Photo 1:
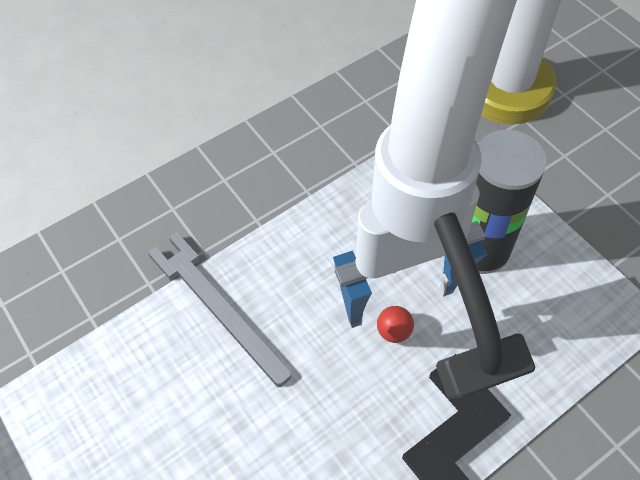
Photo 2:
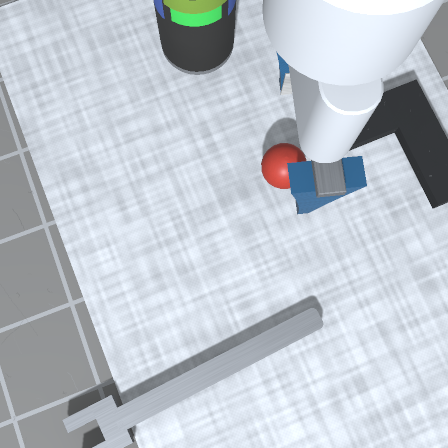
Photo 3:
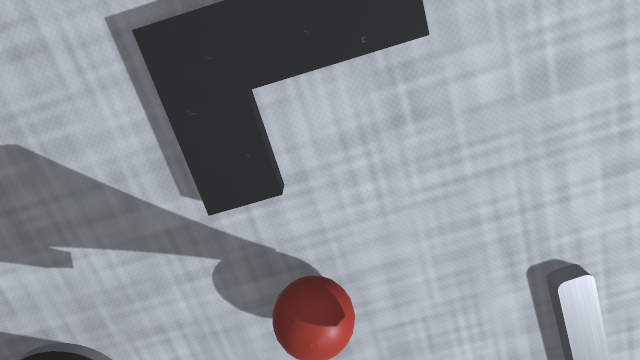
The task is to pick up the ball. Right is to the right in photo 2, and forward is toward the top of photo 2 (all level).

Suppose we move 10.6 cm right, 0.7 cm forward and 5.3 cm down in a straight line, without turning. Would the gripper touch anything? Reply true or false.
true
